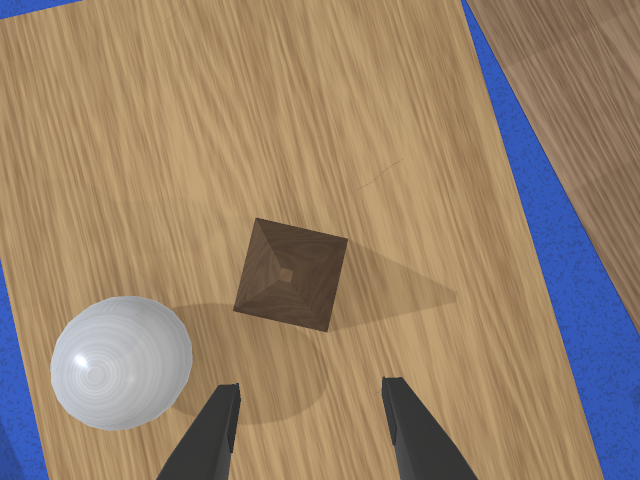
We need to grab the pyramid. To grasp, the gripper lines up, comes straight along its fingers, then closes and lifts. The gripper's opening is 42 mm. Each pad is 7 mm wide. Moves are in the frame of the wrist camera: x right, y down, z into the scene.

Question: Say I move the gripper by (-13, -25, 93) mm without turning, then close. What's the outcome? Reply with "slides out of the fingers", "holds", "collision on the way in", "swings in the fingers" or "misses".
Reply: holds
